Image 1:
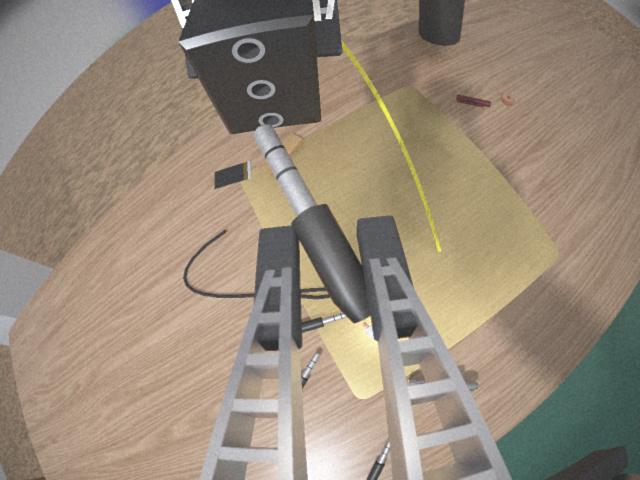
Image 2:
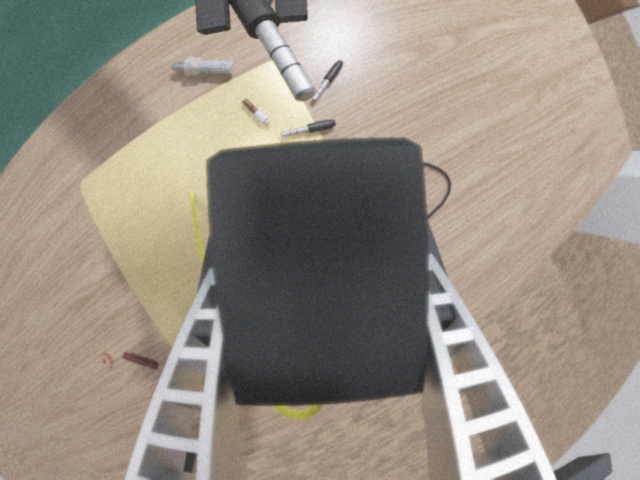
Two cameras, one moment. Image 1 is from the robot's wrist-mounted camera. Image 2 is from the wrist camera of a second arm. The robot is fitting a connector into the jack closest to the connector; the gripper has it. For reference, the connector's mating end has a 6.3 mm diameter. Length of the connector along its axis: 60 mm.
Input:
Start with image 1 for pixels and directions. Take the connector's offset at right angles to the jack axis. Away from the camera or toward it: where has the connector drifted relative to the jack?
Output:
Toward it
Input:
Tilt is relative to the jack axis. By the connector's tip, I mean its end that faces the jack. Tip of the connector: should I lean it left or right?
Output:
Right.
